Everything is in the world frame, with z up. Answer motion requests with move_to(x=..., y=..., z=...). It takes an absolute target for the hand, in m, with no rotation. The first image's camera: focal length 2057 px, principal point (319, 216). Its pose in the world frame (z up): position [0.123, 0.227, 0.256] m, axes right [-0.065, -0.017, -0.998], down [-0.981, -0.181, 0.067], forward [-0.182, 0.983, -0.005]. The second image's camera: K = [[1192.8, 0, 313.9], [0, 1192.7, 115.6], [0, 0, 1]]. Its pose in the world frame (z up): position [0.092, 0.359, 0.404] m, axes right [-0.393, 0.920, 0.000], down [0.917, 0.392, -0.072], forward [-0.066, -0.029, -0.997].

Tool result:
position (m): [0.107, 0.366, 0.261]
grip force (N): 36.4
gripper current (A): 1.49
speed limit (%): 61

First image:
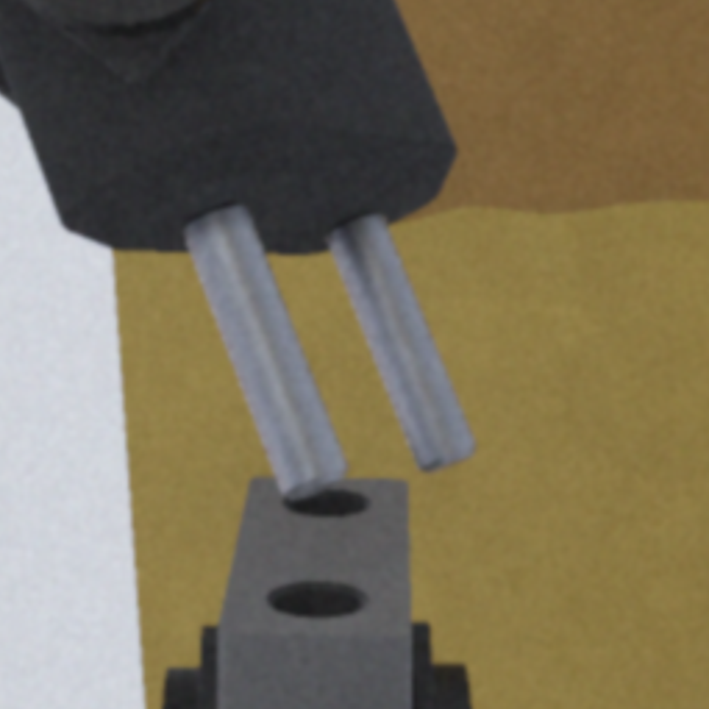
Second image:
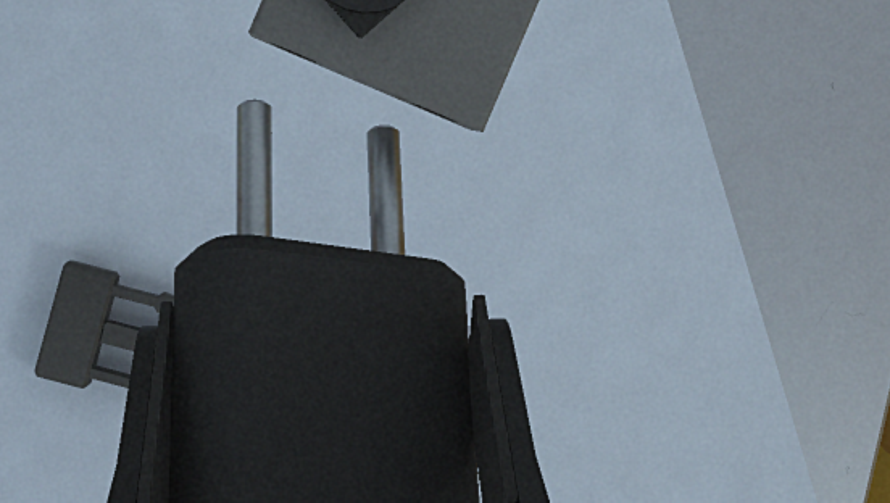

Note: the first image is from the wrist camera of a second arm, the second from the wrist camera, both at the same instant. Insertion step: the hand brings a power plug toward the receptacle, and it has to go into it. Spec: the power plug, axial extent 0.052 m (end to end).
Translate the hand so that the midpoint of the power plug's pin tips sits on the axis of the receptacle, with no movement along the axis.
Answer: move_to(x=0.107, y=0.369, z=0.265)
